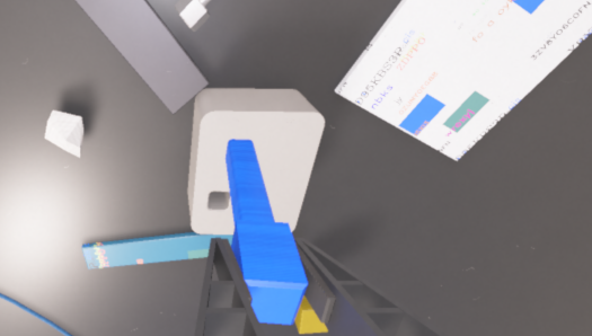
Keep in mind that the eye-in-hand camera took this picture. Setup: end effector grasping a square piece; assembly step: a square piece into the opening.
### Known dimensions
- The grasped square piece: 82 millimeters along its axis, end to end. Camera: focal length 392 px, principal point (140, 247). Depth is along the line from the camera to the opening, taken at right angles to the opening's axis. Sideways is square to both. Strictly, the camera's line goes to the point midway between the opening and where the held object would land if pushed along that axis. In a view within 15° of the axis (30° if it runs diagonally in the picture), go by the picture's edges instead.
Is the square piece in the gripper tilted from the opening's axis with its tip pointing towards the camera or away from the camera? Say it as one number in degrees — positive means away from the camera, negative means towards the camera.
-1
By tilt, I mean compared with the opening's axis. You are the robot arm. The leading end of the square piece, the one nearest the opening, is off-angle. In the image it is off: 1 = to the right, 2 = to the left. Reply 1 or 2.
1
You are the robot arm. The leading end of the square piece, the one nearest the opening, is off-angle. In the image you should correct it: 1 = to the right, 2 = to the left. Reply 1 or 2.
2
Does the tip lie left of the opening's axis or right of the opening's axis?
Right
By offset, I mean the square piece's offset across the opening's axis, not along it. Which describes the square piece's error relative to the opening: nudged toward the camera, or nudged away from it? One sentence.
It's nudged toward the camera.
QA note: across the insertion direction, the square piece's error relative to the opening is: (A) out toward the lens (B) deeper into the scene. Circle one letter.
A
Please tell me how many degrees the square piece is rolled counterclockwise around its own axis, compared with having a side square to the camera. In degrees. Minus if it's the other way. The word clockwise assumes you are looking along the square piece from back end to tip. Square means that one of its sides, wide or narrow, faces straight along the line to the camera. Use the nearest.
-19
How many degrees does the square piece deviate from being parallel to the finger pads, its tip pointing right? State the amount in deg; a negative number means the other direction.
6
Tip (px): (238, 150)
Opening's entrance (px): (219, 201)
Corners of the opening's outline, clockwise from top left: (209, 191), (231, 192), (228, 210), (207, 209)
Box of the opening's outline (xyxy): [207, 191, 231, 210]
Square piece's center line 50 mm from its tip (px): (253, 225)
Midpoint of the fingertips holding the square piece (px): (255, 248)
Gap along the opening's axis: 24.2 mm
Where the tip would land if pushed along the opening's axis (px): (230, 128)
